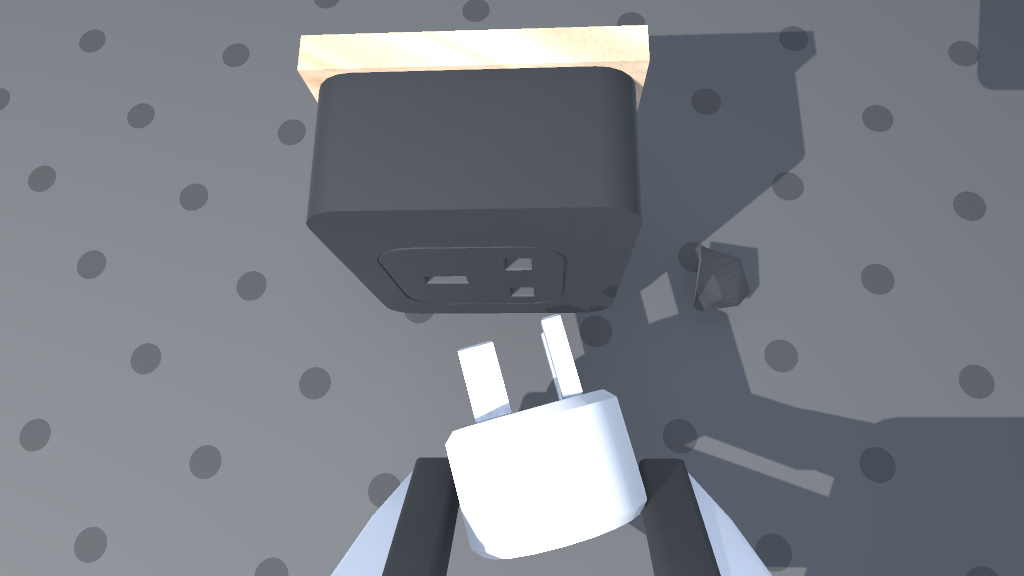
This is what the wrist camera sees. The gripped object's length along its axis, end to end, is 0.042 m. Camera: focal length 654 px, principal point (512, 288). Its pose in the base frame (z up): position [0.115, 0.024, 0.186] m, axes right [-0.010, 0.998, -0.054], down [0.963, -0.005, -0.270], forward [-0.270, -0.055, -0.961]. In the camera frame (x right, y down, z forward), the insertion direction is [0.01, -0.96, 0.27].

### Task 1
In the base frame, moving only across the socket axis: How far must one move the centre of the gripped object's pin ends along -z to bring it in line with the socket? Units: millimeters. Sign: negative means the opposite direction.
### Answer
0.0
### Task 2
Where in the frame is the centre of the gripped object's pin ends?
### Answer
(508, 336)
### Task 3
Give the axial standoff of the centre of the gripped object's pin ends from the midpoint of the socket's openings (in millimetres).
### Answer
13.2 mm
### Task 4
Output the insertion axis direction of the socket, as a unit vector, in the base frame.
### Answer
[-1.00, 0.00, 0.00]
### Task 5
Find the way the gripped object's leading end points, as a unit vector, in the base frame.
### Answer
[-0.96, -0.27, 0.08]
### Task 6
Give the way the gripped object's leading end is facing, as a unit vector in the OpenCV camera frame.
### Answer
[-0.26, -0.94, 0.20]
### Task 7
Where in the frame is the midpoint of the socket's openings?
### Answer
(478, 279)
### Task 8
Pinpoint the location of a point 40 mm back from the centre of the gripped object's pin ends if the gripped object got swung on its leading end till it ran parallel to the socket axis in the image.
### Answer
(506, 527)
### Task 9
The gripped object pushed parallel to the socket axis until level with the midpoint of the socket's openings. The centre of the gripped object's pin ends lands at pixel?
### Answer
(508, 279)
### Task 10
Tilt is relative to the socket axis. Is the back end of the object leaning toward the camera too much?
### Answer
No
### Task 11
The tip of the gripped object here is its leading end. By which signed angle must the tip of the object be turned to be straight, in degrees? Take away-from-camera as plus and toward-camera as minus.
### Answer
+3°
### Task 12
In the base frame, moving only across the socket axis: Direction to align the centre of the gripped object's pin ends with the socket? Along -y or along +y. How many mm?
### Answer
-y, 6.9 mm
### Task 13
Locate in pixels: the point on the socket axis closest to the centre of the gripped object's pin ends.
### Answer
(477, 336)
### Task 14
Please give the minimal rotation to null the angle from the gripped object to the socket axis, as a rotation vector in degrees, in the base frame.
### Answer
[0, -5, -15]
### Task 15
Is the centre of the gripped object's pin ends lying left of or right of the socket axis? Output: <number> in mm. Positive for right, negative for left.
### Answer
6.8
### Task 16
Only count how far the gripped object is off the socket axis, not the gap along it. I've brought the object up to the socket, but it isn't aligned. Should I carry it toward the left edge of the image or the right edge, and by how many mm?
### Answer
The left edge, 6.8 mm
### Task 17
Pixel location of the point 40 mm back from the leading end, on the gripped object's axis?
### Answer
(558, 518)
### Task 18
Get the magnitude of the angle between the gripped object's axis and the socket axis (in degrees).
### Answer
16 deg
